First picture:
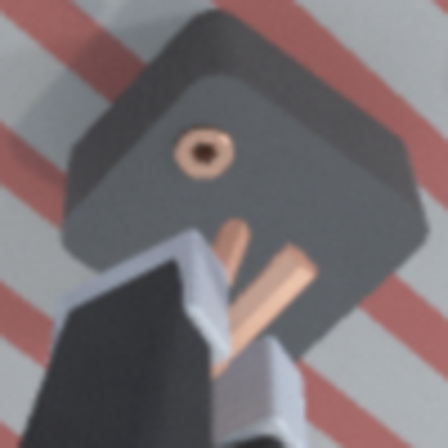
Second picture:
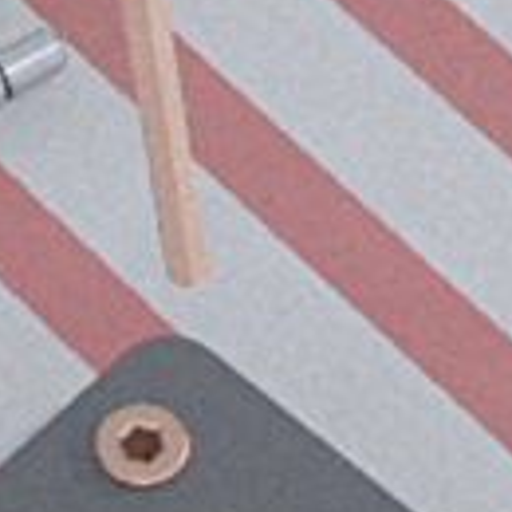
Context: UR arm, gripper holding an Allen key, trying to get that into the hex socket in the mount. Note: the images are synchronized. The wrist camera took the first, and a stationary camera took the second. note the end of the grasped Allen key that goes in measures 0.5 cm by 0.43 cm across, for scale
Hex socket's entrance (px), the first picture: [204, 155]
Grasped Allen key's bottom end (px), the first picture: [234, 232]
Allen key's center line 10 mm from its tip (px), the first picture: [227, 250]
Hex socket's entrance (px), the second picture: [142, 441]
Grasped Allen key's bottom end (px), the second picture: [187, 276]
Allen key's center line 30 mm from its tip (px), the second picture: [150, 50]
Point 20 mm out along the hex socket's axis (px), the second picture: [144, 350]
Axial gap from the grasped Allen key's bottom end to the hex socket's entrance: 2.98 cm
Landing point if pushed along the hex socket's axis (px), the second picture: [181, 415]
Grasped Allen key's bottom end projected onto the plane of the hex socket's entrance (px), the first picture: [227, 137]

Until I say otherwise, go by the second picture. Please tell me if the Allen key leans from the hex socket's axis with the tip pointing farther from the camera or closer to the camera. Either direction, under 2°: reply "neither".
Closer

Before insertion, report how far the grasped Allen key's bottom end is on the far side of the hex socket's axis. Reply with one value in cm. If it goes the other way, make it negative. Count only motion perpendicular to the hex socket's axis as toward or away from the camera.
0.36

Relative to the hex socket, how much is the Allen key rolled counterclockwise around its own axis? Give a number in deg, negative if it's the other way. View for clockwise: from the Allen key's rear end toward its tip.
-1

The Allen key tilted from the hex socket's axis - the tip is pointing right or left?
Right

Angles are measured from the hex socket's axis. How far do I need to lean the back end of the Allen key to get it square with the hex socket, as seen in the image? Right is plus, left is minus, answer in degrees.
9°

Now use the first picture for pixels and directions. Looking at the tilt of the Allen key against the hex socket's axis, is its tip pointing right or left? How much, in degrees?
Right, 8°

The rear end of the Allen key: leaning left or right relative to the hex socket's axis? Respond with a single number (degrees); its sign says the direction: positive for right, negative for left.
-8
